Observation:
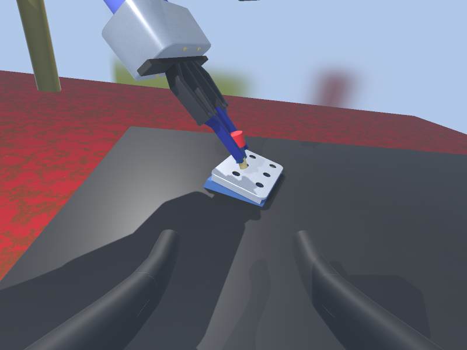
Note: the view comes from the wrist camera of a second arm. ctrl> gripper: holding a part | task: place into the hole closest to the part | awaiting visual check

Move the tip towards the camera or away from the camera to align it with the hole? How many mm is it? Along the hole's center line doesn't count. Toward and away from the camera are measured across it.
Can't tell exactly from this view: probably between 7.0 mm towards and 4.0 mm away. A closer look or another angle would help.
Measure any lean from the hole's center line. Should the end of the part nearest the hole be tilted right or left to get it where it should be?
left
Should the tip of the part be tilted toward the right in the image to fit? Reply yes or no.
no
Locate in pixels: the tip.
(243, 167)
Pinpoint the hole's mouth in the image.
(236, 173)
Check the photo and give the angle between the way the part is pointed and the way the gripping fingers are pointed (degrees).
21°
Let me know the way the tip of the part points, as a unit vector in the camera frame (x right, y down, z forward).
[0.27, 0.87, 0.42]
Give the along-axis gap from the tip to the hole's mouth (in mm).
8.9 mm
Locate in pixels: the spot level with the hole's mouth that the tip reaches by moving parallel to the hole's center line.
(241, 173)
